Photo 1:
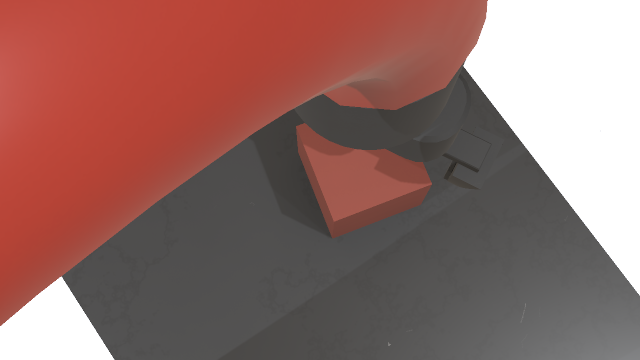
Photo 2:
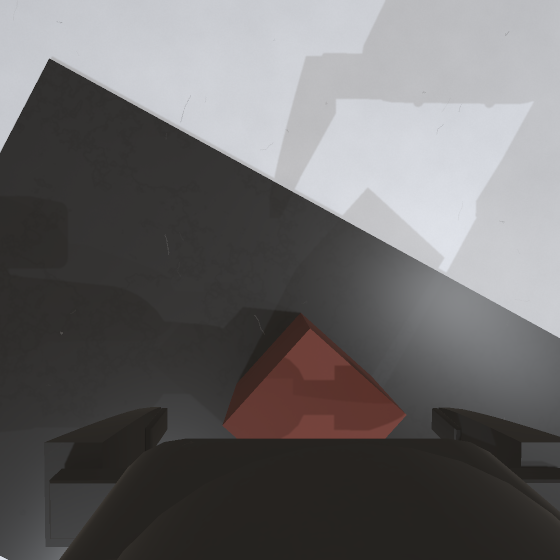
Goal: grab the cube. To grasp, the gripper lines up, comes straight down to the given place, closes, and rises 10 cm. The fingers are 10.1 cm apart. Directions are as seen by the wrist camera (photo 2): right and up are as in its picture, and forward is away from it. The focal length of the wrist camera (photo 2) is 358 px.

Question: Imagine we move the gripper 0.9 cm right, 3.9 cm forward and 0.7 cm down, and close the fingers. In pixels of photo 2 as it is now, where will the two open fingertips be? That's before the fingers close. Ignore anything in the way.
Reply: (211, 401) and (416, 401)

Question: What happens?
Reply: It's held firmly, and lifts cleanly.
